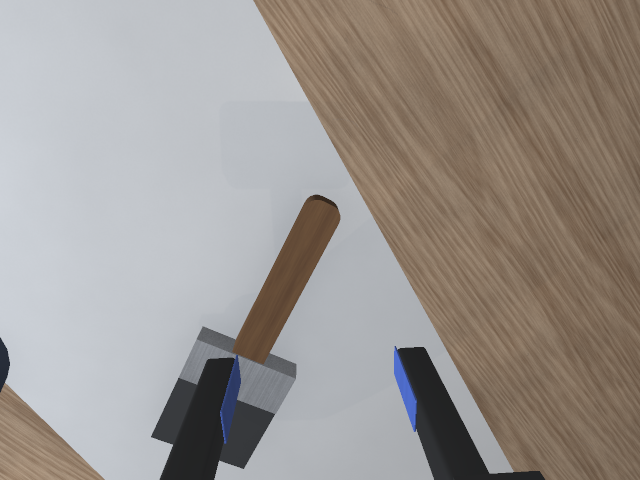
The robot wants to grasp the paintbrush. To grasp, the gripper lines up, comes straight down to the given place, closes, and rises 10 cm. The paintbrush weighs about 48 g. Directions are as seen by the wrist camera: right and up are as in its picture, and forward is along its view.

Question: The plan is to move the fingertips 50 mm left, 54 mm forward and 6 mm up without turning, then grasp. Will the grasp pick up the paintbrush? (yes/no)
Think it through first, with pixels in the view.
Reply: Open fingertips: (165, 323) and (280, 317)
Their height above the table: 6 mm
Way in: a finger hits the paintbrush at (279, 311).
Answer: no

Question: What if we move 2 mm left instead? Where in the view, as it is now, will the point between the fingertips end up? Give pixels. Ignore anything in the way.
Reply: (312, 364)
